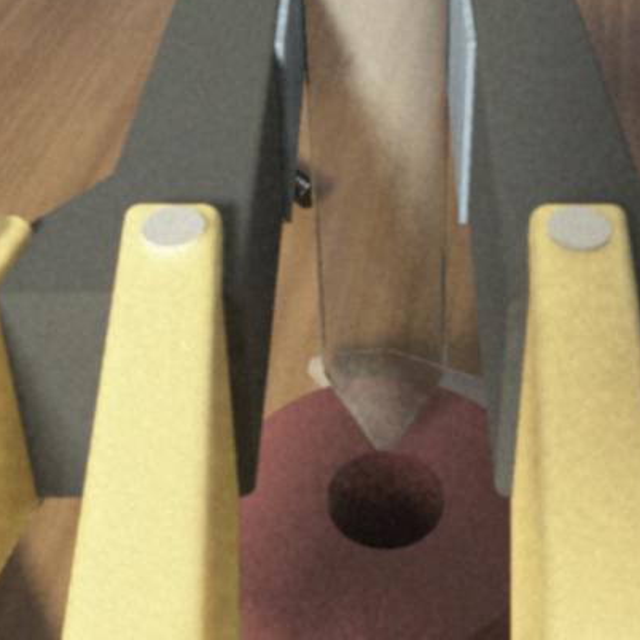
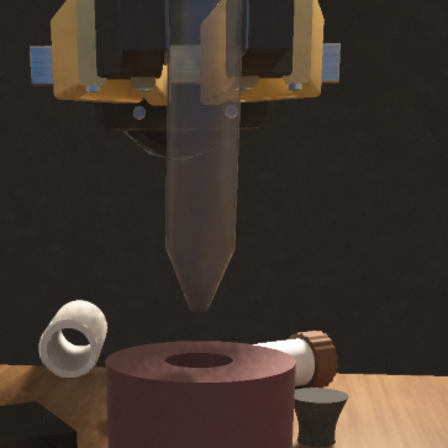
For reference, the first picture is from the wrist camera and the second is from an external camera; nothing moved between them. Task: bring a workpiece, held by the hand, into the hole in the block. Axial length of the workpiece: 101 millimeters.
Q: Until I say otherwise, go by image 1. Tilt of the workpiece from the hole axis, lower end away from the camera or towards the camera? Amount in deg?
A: towards, 1 deg

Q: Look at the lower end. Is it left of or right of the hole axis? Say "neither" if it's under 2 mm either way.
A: neither

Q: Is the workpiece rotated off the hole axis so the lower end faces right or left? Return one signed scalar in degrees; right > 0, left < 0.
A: 1
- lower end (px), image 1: (385, 438)
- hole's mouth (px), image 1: (385, 498)
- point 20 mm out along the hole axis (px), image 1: (385, 402)
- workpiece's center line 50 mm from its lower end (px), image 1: (379, 149)
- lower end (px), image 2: (198, 310)
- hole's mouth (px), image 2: (198, 360)
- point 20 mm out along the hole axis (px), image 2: (199, 281)
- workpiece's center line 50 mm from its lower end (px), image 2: (203, 96)
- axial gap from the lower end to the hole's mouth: 12.7 mm
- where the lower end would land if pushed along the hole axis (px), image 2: (198, 360)
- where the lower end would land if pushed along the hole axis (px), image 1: (386, 498)

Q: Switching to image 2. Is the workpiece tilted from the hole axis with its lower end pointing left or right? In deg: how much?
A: left, 1 deg
